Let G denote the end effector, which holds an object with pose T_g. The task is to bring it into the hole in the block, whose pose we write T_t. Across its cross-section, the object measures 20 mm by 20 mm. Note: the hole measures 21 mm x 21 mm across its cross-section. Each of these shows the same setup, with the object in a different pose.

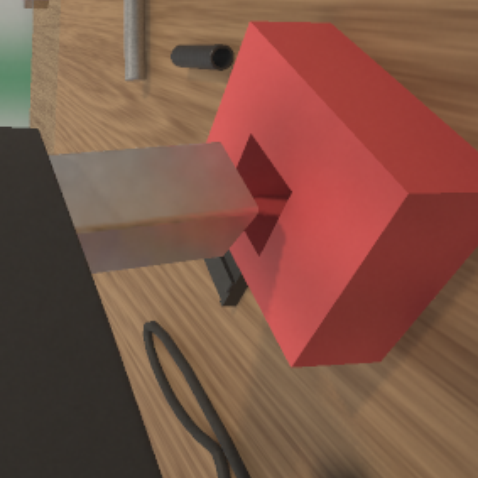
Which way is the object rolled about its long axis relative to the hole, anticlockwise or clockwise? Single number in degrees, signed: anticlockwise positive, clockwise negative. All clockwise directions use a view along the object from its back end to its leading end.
-11
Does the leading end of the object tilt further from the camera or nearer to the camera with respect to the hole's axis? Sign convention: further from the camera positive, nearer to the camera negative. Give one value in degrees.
7
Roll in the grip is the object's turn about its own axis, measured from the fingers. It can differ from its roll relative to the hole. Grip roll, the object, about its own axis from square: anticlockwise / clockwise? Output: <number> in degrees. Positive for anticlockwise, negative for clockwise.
-23
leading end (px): (219, 199)

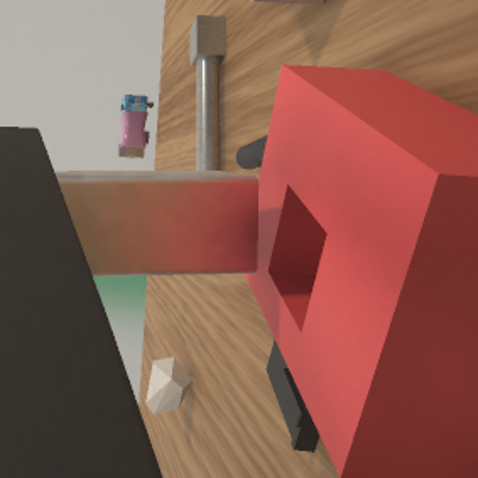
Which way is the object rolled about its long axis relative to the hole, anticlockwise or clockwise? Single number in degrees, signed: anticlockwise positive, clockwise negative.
20
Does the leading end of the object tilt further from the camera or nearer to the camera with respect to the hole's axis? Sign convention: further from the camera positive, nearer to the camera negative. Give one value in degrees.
11
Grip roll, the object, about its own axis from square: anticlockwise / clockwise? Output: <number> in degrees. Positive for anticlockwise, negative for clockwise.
26
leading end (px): (234, 218)

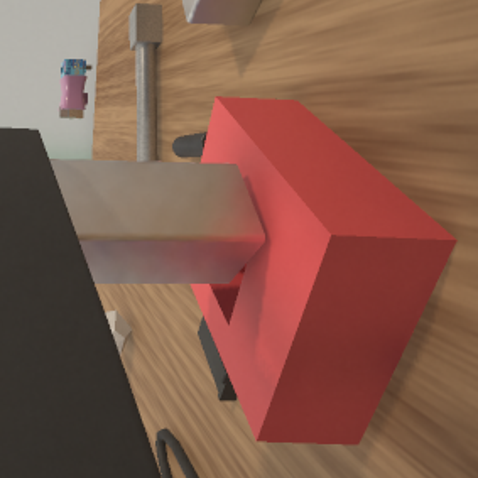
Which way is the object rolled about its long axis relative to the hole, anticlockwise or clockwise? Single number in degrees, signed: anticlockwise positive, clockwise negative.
-23
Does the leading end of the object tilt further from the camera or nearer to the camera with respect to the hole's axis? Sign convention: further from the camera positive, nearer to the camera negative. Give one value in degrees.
6
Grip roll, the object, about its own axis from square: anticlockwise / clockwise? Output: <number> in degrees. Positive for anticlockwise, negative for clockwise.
-23
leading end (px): (231, 224)

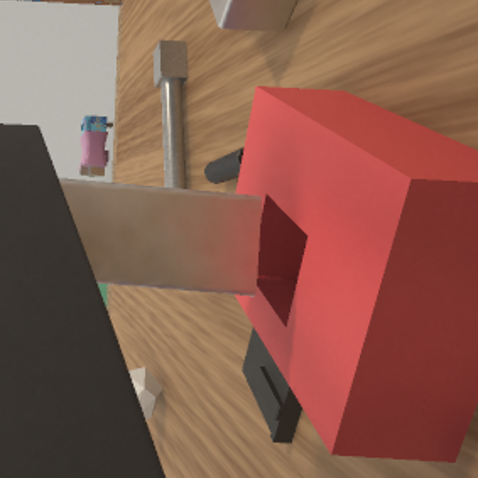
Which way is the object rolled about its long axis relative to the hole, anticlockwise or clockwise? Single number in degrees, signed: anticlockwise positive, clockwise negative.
22
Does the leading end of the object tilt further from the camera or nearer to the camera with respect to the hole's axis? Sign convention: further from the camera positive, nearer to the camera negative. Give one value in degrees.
3
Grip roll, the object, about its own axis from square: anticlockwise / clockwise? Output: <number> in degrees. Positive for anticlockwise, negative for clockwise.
30
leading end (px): (237, 241)

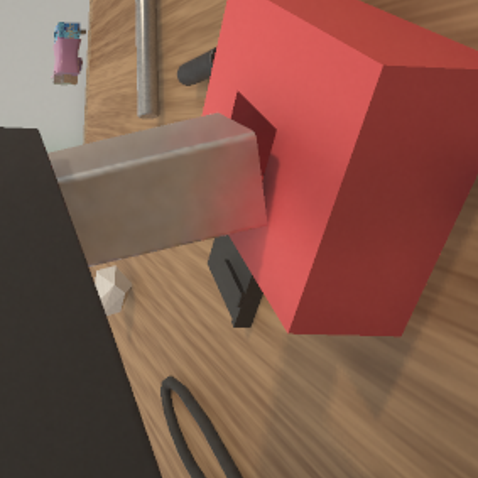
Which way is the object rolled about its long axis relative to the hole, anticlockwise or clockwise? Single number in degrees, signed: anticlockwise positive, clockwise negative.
12
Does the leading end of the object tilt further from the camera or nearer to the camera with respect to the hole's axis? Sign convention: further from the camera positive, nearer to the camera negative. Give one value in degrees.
-4
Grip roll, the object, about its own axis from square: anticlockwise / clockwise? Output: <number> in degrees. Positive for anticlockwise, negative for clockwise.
12
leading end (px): (240, 166)
